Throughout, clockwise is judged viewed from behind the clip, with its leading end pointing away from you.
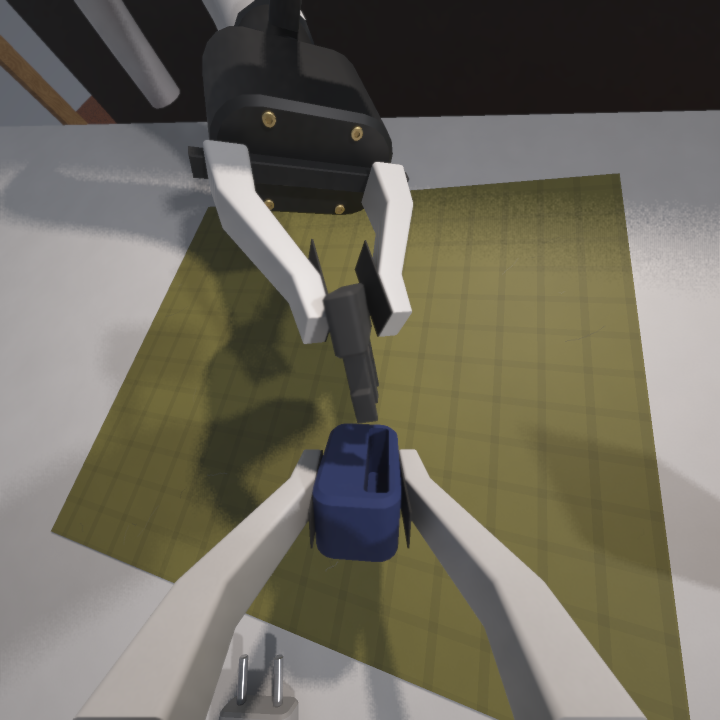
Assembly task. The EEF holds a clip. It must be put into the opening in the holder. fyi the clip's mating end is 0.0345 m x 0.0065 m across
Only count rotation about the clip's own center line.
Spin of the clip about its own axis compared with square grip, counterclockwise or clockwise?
Clockwise
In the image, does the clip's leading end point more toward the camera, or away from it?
Away
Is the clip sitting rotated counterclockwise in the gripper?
No
